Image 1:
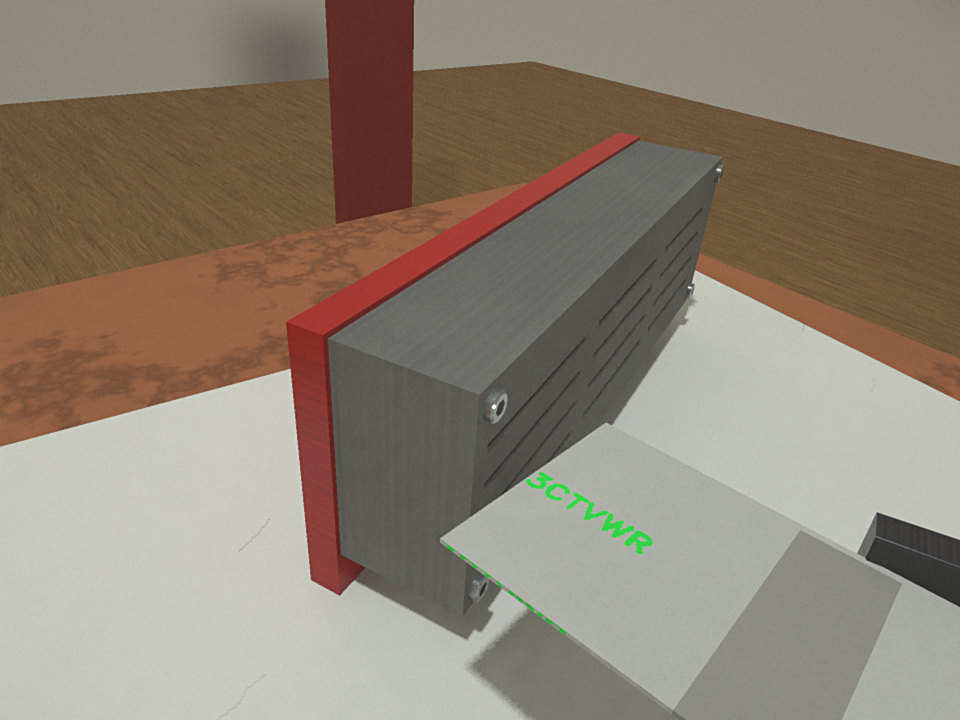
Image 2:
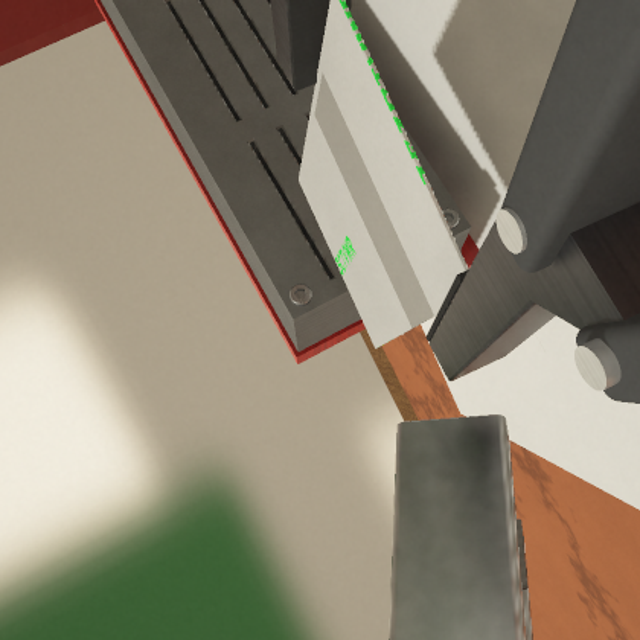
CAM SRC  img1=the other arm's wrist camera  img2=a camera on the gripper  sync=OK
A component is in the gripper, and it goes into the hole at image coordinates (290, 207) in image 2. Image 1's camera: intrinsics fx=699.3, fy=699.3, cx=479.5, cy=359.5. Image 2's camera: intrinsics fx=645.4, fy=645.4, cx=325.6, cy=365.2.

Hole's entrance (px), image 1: (544, 386)
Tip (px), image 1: (533, 474)
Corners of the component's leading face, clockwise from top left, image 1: (444, 534), (602, 424), (601, 427), (444, 538)
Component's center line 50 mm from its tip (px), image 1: (778, 623)
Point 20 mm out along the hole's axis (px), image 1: (625, 414)
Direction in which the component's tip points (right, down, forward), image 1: [-0.75, -0.39, 0.53]
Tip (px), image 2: (337, 263)
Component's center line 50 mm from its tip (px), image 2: (367, 209)
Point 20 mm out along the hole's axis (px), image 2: (286, 172)
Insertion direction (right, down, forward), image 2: [0.00, 0.26, 0.97]
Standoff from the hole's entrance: 11 mm
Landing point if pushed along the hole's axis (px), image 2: (337, 277)
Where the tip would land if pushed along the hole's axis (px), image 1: (486, 455)
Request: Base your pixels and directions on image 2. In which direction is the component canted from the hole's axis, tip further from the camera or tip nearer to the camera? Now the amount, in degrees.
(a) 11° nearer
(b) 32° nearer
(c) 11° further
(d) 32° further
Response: c
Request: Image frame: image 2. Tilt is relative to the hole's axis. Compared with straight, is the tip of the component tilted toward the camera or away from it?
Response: The tip is tilted 11° away from the camera.
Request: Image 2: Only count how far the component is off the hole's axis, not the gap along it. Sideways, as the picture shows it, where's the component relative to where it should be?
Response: Too far right
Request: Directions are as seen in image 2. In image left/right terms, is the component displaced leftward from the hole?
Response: No
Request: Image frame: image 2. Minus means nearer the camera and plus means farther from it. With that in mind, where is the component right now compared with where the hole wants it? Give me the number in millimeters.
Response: -25 mm
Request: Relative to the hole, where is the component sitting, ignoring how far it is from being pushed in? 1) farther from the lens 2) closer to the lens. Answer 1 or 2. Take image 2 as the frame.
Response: 2
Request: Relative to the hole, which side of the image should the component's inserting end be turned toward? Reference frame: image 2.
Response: Right
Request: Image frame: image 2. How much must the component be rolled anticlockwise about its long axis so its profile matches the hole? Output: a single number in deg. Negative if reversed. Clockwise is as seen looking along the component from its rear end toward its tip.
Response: 4
